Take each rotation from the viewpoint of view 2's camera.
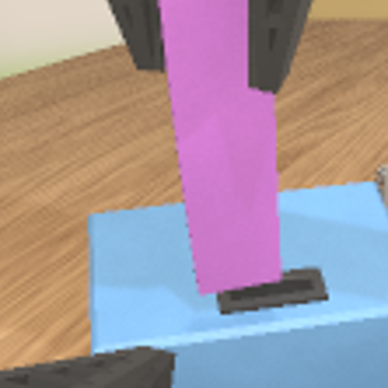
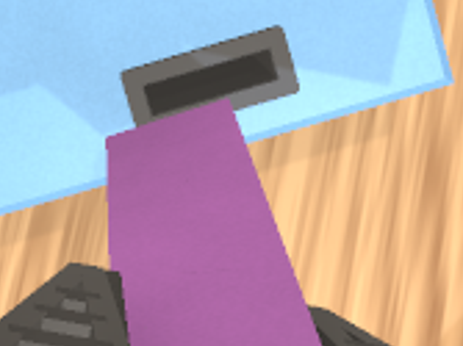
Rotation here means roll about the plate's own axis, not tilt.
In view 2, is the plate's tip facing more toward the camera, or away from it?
Away

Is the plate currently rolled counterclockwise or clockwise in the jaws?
Counterclockwise

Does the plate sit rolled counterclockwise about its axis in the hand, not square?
Yes
